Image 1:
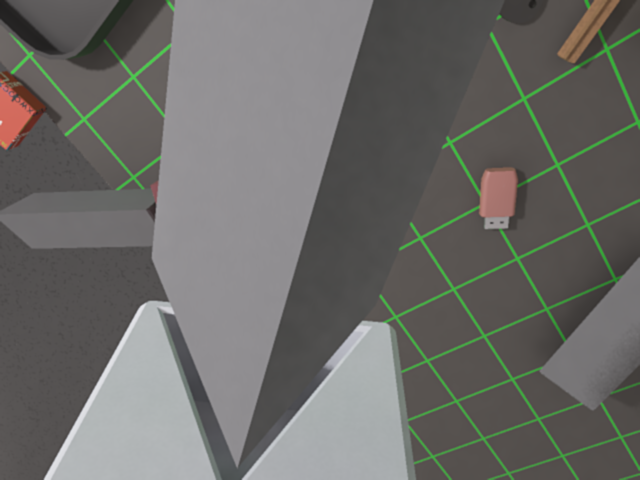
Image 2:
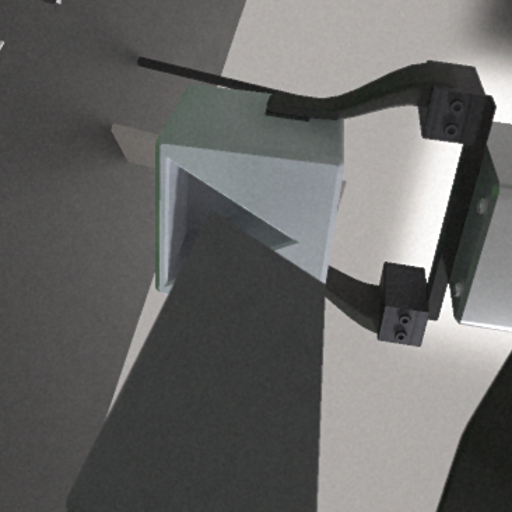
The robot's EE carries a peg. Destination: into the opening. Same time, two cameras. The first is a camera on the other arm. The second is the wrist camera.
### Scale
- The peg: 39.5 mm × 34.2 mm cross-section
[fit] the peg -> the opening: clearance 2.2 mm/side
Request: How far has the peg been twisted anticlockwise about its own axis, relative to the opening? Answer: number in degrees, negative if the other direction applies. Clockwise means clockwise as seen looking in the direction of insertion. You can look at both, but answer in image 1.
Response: 2.1

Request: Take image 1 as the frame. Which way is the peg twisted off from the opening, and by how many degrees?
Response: Counterclockwise, 2.1°

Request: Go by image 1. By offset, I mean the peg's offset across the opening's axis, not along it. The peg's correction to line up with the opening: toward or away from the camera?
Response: Away

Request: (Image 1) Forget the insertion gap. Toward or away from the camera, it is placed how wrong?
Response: Too much toward the camera
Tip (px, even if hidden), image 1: (258, 333)
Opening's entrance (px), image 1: (254, 363)
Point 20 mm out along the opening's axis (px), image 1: (256, 288)
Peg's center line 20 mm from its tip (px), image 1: (287, 224)
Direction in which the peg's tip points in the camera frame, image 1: [-0.26, 0.82, 0.51]
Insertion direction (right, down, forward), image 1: [-0.09, 0.84, 0.54]
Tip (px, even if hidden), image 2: (247, 274)
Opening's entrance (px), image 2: (209, 231)
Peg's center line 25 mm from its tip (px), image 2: (234, 320)
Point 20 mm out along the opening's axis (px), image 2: (197, 268)
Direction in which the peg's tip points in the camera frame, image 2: [0.05, -0.32, 0.95]
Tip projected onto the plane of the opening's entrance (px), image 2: (257, 230)
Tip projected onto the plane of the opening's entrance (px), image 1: (256, 428)

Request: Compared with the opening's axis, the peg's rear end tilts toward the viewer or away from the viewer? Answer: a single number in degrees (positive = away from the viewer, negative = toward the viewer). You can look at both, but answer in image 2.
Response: -9.4

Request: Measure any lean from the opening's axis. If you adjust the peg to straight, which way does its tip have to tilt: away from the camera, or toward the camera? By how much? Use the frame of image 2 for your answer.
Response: Toward the camera, 9.4 degrees

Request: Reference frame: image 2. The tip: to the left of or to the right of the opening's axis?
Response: Right

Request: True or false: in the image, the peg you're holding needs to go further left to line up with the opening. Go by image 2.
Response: True
